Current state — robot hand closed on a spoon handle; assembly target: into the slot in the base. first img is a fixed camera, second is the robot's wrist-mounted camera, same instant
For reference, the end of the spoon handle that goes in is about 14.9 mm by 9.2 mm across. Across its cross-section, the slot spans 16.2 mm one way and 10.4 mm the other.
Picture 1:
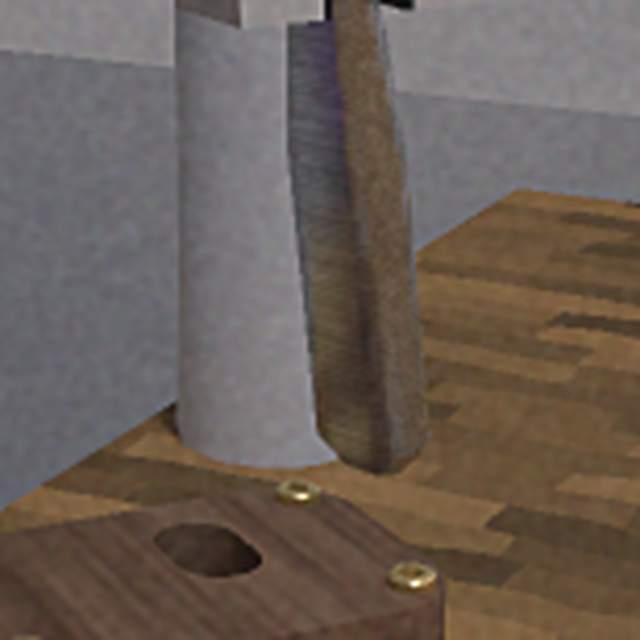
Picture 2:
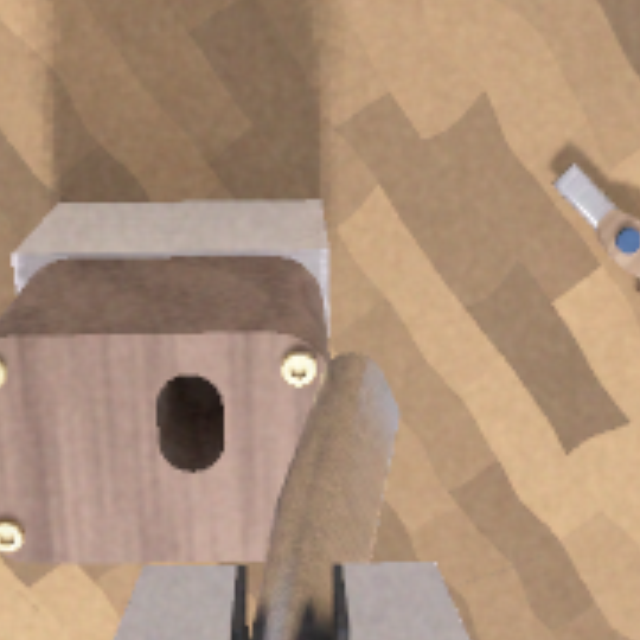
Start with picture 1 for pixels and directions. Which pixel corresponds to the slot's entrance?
(207, 549)

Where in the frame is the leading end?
(374, 460)

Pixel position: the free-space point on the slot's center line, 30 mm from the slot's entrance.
(207, 310)

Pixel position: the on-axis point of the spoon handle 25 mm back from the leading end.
(358, 284)

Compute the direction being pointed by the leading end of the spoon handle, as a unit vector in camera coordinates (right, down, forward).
[0.16, 0.88, 0.45]

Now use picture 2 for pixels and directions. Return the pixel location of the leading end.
(364, 386)

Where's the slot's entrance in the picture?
(190, 424)

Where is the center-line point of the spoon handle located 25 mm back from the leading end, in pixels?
(342, 465)

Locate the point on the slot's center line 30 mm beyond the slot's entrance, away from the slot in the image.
(175, 502)

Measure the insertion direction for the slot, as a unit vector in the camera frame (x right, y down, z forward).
[0.00, -0.40, 0.92]

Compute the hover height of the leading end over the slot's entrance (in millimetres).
4.3

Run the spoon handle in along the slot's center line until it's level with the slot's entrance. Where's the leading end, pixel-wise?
(362, 377)

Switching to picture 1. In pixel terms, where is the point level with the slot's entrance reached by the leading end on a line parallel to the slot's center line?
(374, 492)

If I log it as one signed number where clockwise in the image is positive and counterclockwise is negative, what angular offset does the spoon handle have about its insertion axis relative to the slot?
-24.2°

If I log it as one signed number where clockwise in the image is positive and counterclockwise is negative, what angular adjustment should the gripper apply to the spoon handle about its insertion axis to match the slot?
24.2°

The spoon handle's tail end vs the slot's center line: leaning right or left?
left

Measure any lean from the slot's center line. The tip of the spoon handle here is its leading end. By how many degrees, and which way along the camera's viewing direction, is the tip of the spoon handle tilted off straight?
10.3° away from the camera

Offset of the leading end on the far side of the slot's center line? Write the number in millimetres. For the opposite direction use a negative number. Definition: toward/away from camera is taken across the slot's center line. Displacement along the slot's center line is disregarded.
18.8

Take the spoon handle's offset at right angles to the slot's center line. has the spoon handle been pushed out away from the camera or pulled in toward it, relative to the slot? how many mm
pushed out away from the camera, 18.8 mm

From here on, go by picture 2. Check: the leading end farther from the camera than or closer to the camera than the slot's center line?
closer

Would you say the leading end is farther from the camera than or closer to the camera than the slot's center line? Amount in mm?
7.9 mm closer
